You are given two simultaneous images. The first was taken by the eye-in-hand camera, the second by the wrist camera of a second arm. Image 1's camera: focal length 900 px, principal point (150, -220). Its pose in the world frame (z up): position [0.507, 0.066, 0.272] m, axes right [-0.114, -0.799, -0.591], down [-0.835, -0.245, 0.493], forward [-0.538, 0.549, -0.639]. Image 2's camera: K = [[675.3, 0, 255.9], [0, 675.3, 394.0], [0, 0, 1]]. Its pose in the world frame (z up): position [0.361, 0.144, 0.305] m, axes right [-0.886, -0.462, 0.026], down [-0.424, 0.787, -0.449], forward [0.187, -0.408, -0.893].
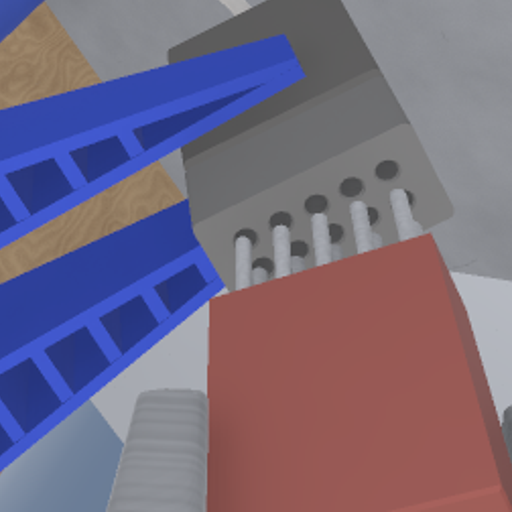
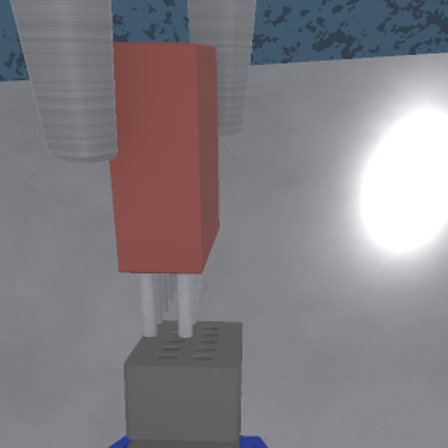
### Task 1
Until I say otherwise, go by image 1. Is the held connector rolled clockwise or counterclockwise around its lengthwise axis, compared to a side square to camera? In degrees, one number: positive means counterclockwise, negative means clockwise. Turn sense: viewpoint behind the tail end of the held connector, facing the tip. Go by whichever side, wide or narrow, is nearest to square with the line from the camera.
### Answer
16
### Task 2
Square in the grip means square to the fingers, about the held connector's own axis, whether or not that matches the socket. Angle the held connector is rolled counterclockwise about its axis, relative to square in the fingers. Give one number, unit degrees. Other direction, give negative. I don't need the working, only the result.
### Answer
23
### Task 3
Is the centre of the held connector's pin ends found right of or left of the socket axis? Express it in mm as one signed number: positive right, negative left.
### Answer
-0.3
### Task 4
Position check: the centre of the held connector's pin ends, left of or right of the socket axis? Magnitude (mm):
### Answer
Left, 0.3 mm
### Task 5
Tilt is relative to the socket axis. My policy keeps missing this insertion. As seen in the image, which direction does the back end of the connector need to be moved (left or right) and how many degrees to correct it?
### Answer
Right, 9 degrees
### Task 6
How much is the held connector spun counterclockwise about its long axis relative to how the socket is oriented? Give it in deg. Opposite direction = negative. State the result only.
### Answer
-2
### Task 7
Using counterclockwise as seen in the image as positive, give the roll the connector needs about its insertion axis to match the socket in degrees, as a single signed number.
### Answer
2
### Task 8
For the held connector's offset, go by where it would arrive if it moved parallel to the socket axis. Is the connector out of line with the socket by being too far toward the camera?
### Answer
Yes
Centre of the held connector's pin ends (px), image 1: (327, 235)
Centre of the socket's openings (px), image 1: (324, 220)
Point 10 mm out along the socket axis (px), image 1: (345, 280)
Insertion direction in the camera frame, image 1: [-0.06, -0.23, 0.97]
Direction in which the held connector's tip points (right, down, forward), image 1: [0.09, -0.28, 0.96]
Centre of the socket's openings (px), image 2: (190, 340)
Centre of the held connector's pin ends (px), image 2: (177, 311)
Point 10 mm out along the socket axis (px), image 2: (190, 277)
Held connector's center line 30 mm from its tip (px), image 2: (168, 102)
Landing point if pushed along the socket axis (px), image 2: (178, 340)
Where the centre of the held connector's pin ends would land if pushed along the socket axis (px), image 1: (318, 209)
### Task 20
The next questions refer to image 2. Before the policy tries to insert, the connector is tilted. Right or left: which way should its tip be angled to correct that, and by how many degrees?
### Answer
Left, 2 degrees
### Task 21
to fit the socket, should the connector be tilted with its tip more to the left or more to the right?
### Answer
left
